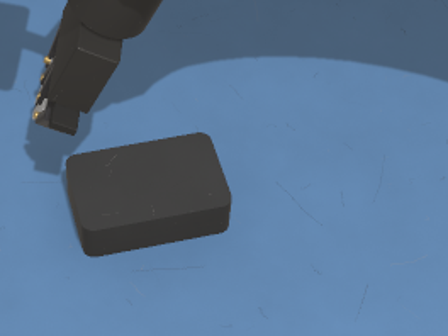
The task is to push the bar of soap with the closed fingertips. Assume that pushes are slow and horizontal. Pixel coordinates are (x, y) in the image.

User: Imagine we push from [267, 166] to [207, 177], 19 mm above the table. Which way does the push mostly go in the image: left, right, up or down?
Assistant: left

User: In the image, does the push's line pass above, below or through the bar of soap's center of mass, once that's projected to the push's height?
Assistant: Through it

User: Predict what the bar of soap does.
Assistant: It slides along with almost no turn.
